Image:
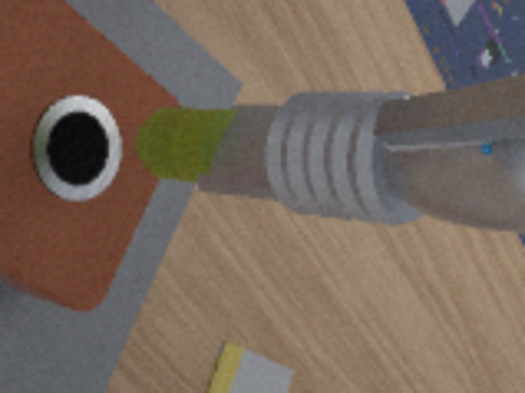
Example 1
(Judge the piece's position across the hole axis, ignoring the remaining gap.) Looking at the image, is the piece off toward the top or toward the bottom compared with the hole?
It's off toward the top of the image.
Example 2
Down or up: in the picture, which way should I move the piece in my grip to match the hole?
down
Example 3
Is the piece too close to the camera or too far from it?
Too far
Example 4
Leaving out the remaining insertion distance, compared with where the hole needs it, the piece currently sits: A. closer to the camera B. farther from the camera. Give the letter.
B
